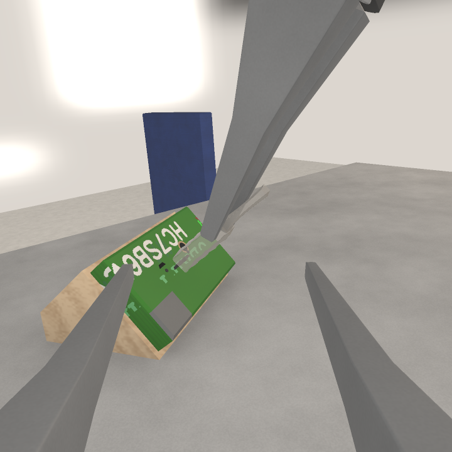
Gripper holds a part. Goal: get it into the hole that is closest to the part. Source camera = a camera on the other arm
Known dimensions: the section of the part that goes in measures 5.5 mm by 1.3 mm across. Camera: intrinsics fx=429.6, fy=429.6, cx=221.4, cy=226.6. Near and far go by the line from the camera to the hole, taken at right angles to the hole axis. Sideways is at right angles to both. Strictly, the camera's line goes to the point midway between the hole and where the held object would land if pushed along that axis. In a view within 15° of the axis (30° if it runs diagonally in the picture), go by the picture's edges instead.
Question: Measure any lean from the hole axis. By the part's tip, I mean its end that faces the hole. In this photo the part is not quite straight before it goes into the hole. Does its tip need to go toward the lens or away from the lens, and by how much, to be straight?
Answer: Away from the lens, 3°

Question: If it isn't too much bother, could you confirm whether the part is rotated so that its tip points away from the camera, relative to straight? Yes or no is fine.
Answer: No

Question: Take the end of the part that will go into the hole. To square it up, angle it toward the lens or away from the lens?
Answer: Away from the lens

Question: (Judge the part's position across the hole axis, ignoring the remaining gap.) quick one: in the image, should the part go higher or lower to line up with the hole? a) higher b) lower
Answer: a

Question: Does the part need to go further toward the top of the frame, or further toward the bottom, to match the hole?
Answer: Further toward the top

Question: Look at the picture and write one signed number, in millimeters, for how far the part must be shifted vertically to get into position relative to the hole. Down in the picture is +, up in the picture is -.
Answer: -5.3 mm
